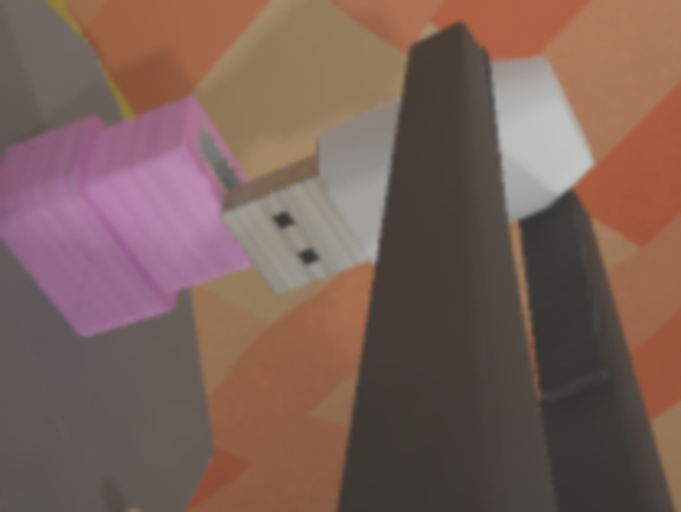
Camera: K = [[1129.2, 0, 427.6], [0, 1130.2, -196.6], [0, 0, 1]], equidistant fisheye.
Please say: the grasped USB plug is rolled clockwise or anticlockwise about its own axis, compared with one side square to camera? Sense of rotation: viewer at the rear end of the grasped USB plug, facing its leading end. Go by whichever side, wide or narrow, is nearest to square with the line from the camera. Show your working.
Across its leading end, its midline runs from [220, 202] to [277, 283]
Square to the camera, that would run from [227, 191] to [271, 296]
So it's rolled about 33° anticlockwise
Final answer: anticlockwise

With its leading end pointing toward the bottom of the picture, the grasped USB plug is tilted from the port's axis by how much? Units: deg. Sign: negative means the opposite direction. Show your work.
Leading end at [249, 244]
30 mm back along its center line: [513, 135]
If it were straight, that would be at [516, 142]
The difference has a component of 7.9 px toward the top of the picture
At about 9.9 px/mm, that's 7.9 / 9.9 = 0.8 mm
Its rear end leans asin(0.8 / 30) = 2° that way, so its leading end points toward the bottom of the picture
Final answer: +2

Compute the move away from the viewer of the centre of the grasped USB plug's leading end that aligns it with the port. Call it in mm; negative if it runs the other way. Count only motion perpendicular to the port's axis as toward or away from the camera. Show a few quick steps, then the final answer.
Leading end at [249, 244], port at [228, 178]
Gap along the axis ≈ 3.3 mm
Pushed straight in, it lands at [221, 253]
Its miss has a component of 33.4 px toward the viewer
Scale that way ≈ 3.1 px/mm
Offset = 33.4 / 3.1 = 10.8 mm
Final answer: +10.8
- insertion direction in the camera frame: [-0.92, 0.40, 0.05]
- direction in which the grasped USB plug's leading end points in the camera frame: [-0.90, 0.43, 0.06]
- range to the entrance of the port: 13.2 cm
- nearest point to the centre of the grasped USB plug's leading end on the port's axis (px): [253, 168]
